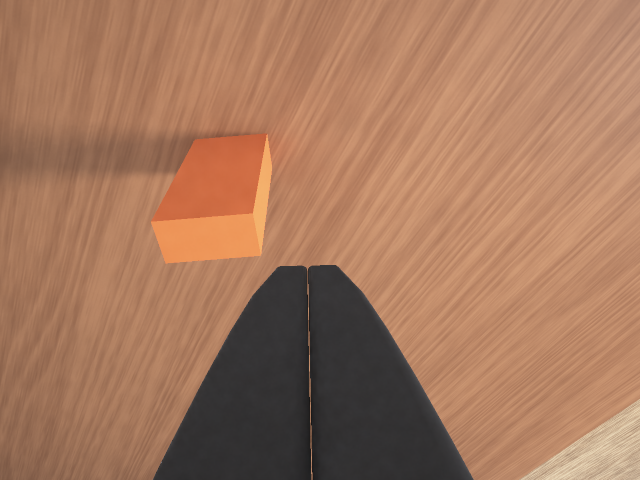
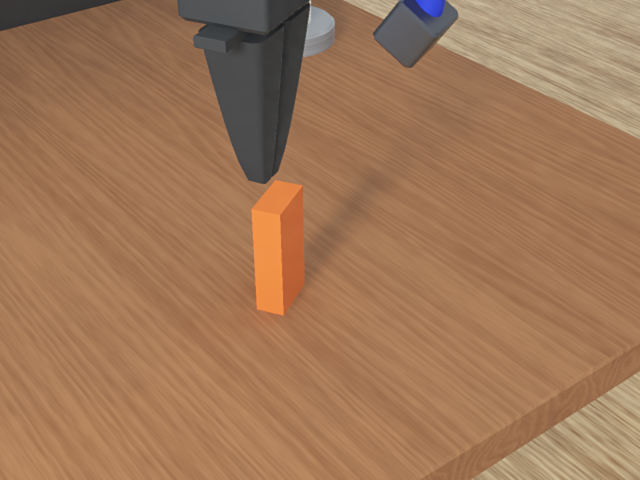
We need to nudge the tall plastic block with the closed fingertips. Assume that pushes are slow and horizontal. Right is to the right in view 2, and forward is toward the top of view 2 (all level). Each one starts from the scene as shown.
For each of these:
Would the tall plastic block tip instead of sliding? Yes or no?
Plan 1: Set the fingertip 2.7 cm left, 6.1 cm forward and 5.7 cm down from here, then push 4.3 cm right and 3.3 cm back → Yes
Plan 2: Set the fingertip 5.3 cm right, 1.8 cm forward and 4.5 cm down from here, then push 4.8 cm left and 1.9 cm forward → Yes
